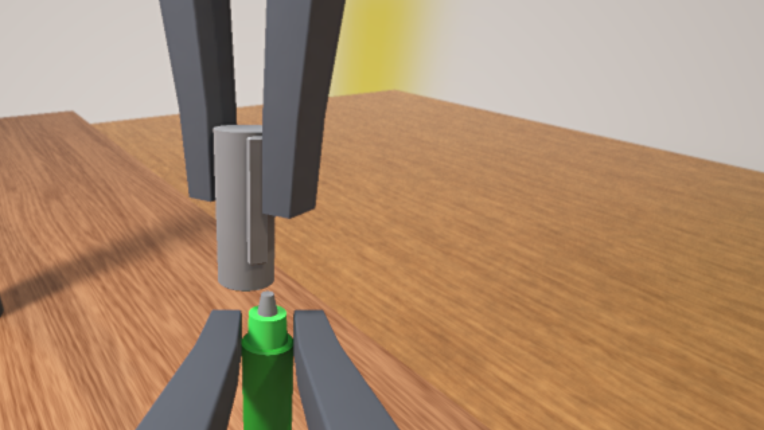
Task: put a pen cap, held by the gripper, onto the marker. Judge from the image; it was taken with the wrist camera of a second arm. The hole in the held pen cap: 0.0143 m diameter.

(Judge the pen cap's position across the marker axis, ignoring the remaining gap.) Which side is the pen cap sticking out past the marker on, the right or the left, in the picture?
left
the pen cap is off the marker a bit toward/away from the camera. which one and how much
away, 8.5 mm
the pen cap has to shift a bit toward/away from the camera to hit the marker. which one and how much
toward, 8.5 mm
